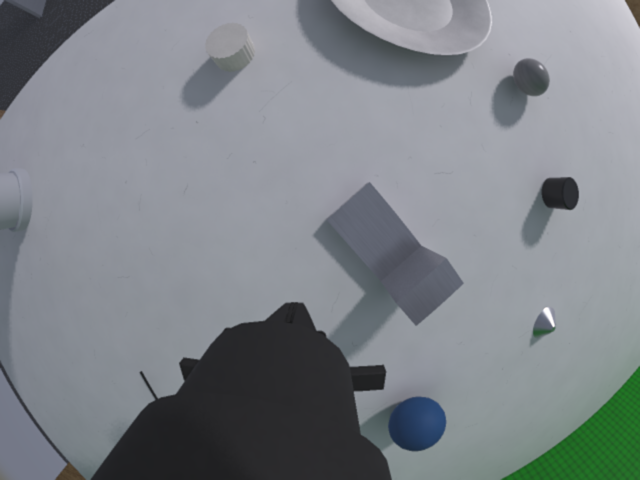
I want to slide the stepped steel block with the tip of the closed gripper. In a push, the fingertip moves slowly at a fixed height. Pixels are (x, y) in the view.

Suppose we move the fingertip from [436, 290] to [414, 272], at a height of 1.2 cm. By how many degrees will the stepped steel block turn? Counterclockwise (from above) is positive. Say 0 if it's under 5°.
0
